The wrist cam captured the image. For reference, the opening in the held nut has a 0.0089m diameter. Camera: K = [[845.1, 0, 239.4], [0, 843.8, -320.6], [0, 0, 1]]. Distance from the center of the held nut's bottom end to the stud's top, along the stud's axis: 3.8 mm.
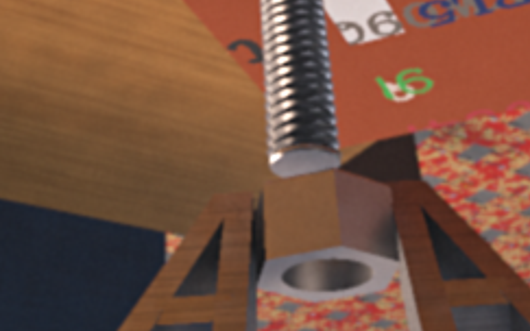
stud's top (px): (305, 165)
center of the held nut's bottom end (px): (320, 198)
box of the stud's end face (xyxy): [269, 149, 340, 181]
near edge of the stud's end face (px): (303, 149)
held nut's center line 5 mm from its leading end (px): (325, 254)
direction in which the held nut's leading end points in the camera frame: [-0.02, -0.61, 0.79]
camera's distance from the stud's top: 10.4 cm
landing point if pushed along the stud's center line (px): (317, 158)
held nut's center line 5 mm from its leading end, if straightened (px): (325, 254)
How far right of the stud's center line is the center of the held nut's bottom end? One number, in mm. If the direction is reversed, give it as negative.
1.3
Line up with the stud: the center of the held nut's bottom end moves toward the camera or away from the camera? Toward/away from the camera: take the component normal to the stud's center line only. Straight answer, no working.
away
